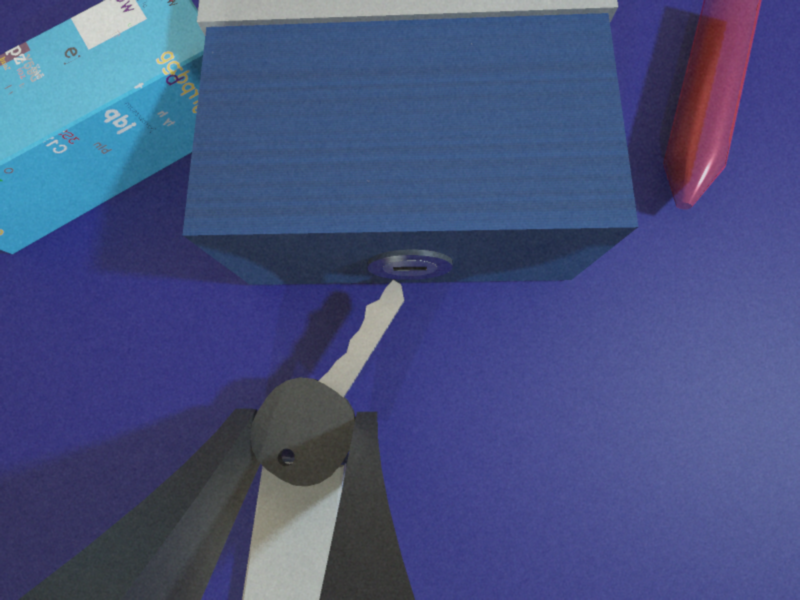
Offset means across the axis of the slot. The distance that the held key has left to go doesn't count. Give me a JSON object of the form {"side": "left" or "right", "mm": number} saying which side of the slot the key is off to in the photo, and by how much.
{"side": "left", "mm": 3.3}
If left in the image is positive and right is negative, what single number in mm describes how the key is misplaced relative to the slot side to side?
+3.3 mm
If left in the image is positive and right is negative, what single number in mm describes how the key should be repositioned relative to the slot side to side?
-3.3 mm
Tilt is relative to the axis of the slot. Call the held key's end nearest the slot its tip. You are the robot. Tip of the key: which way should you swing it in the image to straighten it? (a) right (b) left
b
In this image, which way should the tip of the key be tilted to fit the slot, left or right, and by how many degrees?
Left, 32 degrees
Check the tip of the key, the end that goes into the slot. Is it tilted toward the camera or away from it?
Toward the camera
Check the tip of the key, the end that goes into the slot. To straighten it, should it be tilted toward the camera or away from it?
Away from it
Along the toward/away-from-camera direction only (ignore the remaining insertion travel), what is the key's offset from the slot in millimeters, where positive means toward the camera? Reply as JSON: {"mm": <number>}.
{"mm": -3.4}
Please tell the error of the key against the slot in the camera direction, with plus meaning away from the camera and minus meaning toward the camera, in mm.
+3.4 mm
